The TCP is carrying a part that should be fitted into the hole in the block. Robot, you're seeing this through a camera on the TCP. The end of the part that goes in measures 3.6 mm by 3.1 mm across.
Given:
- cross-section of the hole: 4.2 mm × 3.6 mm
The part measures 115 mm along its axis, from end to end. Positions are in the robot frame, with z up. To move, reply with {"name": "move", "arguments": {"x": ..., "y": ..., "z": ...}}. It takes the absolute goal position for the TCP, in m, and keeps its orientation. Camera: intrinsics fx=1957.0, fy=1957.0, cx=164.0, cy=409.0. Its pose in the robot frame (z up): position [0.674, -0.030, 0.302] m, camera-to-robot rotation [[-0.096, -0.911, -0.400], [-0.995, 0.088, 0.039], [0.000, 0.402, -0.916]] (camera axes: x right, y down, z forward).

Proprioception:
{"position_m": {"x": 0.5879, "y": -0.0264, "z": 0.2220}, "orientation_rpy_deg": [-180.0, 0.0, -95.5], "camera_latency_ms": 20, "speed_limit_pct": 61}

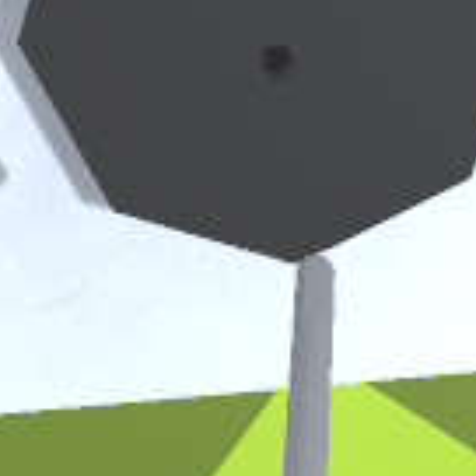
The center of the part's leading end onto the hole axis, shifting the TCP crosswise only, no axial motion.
{"name": "move", "arguments": {"x": 0.5965, "y": -0.0257, "z": 0.2220}}
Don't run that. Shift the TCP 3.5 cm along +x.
{"name": "move", "arguments": {"x": 0.6229, "y": -0.0264, "z": 0.2220}}
